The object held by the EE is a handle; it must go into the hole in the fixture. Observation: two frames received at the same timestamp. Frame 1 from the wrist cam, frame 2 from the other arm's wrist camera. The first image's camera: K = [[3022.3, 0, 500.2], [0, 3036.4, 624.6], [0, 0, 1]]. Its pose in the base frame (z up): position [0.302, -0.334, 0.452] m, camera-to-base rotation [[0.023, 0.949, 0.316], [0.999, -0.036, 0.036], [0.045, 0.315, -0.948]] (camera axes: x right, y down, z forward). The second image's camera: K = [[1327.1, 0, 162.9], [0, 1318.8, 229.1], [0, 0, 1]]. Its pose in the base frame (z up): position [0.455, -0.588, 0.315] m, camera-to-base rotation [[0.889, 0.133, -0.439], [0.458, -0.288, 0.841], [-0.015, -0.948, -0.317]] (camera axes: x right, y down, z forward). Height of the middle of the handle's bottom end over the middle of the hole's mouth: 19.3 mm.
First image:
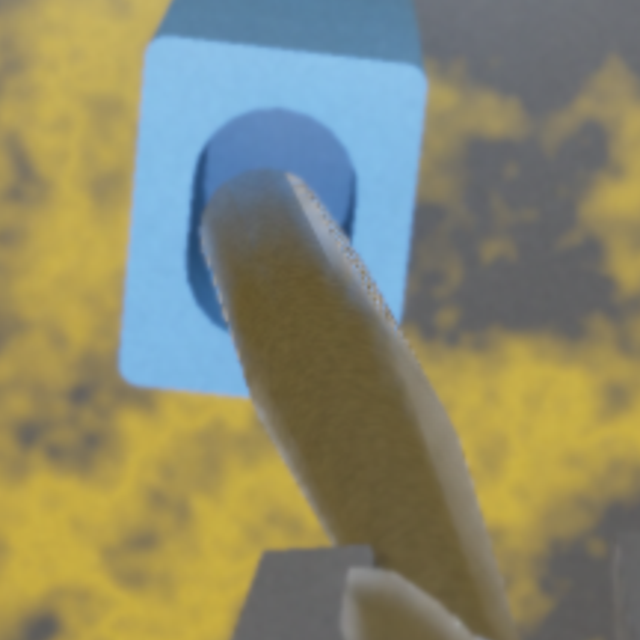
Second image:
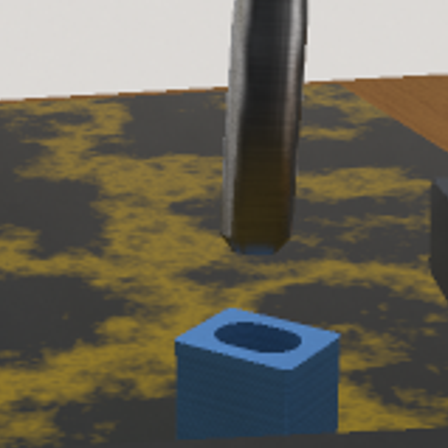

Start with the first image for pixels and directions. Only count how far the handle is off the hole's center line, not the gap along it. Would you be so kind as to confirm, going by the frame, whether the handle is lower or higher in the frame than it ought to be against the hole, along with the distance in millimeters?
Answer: Higher, 2 mm
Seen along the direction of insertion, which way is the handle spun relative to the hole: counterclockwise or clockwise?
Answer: It's spun counterclockwise.
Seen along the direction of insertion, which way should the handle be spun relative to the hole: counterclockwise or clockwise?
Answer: It should be spun clockwise.
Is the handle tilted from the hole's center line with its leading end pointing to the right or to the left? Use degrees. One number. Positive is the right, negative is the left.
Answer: -7
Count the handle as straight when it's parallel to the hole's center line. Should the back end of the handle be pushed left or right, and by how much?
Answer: Left, 7°
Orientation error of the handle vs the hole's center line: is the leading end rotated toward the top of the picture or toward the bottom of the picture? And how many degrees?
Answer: Up, 1 degree
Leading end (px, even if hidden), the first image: [282, 253]
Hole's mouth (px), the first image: [271, 227]
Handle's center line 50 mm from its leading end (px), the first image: [356, 420]
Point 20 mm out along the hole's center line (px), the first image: [264, 276]
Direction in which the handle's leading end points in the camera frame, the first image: [-0.16, -0.32, 0.93]
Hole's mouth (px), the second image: [257, 337]
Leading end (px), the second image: [254, 251]
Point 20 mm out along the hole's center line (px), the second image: [258, 251]
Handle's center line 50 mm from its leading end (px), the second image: [270, 18]
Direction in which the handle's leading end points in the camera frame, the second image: [-0.05, 0.97, 0.23]
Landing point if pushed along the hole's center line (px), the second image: [253, 333]
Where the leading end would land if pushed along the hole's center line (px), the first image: [288, 207]
